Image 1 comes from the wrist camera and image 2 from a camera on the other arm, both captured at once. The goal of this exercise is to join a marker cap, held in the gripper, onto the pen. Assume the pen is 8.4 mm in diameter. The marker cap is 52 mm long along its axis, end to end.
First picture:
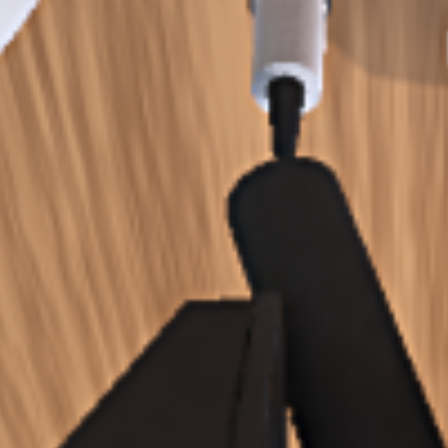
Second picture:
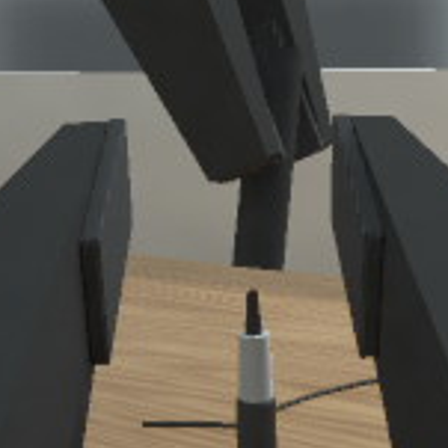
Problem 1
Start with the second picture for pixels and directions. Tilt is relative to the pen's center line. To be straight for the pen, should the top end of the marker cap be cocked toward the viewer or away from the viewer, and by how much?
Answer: Toward the viewer, 13°
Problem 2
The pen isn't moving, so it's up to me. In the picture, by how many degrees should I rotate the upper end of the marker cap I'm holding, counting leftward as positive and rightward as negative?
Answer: 7°
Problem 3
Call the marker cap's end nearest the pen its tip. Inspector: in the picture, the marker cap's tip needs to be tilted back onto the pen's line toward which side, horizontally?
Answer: Right
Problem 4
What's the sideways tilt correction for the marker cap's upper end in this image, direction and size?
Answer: Left, 7°
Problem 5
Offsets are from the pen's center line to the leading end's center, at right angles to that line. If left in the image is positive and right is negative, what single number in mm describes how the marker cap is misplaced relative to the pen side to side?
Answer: -1 mm
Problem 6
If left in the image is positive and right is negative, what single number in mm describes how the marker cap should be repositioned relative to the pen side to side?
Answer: +1 mm
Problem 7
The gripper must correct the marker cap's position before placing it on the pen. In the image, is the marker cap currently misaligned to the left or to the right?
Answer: To the right
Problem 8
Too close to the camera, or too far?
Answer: Too close.
